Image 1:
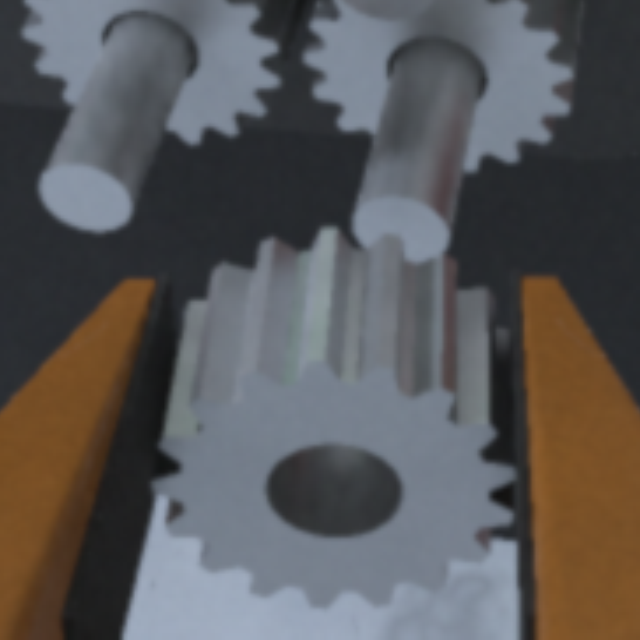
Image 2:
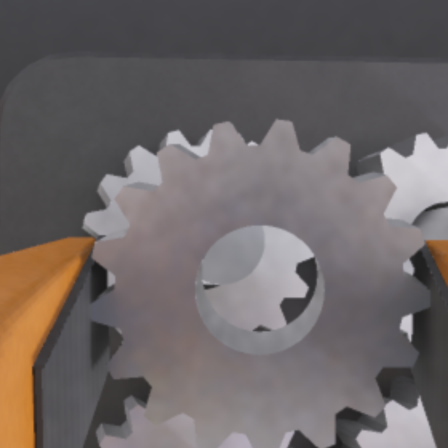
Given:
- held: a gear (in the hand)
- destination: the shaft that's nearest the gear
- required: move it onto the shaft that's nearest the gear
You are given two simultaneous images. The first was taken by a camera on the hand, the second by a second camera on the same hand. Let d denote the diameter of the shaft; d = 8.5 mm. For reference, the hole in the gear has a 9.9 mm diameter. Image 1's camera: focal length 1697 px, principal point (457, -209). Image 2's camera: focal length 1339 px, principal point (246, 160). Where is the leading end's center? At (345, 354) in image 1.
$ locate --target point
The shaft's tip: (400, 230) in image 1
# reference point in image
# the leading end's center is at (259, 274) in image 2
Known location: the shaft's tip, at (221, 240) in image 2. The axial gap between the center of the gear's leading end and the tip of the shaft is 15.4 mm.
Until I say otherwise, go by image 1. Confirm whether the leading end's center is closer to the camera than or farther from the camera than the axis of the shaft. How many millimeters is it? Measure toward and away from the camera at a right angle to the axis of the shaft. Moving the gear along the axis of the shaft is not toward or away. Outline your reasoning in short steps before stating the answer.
Leading end at (345, 354), shaft at (400, 230)
Gap along the axis ≈ 15.4 mm
Pushed straight on, it lands at (383, 203)
Its miss has a component of 22.9 px closer to the camera
Scale that way ≈ 7.78 px/mm
Offset = 22.9 / 7.78 = 2.9 mm
Answer: 2.9 mm closer
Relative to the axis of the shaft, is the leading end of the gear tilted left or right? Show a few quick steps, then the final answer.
Leading end at (345, 354)
10 mm back along its center line: (337, 460)
If it were straight, that would be at (317, 468)
The difference has a component of 17.5 px right
At about 13.7 px/mm, that's 17.5 / 13.7 = 1.3 mm
Its tail end leans asin(1.3 / 10) = 7° that way, so its leading end points left
Answer: left
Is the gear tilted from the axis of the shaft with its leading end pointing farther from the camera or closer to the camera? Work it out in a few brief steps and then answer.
Leading end at (345, 354)
10 mm back along its center line: (337, 460)
If it were straight, that would be at (317, 468)
The difference has a component of 10.0 px closer to the camera
At about 7.94 px/mm, that's 10.0 / 7.94 = 1.3 mm
Its tail end leans asin(1.3 / 10) = 7° that way, so its leading end points farther from the camera
Answer: farther
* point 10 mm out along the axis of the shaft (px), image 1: (378, 326)
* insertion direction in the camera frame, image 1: [0.15, -0.56, 0.81]
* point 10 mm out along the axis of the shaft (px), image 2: (235, 237)
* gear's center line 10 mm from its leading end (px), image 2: (259, 286)
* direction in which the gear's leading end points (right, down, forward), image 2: [0.01, -0.01, 1.00]
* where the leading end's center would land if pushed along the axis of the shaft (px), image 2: (235, 274)
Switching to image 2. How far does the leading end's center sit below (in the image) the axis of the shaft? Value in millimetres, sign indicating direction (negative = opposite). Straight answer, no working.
3.3
